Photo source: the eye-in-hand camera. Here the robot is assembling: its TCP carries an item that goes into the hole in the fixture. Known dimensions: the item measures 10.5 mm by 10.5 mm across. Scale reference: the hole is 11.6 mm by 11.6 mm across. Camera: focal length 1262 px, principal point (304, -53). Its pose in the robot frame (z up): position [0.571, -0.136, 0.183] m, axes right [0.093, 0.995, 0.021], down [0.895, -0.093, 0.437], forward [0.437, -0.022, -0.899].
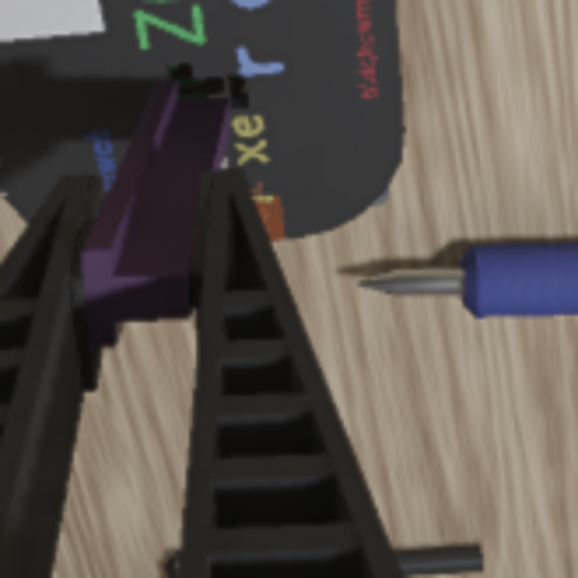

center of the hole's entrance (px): (208, 94)
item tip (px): (194, 114)
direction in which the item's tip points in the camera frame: [0.01, -0.17, 0.99]
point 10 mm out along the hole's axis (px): (205, 132)
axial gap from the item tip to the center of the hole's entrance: 2.8 mm
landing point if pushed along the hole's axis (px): (195, 103)
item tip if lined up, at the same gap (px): (207, 105)
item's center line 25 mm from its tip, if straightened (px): (183, 221)
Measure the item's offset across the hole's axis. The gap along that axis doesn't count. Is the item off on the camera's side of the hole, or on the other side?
the other side
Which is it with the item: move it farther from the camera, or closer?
Move it closer to the camera, 1.8 mm.
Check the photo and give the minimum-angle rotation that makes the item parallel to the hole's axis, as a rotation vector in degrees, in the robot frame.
[0, 16, 0]
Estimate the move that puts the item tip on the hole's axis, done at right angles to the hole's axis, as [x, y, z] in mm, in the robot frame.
[-1.4, 2.2, 0.0]
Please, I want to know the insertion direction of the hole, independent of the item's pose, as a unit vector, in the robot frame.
[0.00, 0.00, -1.00]
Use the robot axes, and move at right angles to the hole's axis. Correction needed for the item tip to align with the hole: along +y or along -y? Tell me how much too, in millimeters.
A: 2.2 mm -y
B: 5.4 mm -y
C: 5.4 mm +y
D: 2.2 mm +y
D
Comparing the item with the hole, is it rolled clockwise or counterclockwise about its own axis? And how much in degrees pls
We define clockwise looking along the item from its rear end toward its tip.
3.5° clockwise
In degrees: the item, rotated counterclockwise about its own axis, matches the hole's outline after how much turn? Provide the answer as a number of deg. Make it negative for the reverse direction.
+3.5
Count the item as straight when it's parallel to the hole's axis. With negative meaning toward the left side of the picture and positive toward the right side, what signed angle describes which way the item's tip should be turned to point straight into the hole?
-3.4°
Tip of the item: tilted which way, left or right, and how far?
3.4° to the right
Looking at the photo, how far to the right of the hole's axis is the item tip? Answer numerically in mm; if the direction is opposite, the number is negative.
-1.9
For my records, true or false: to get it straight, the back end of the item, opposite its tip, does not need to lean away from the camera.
False
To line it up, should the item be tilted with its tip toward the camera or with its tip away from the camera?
Tilt it 15.7° with its tip toward the camera.
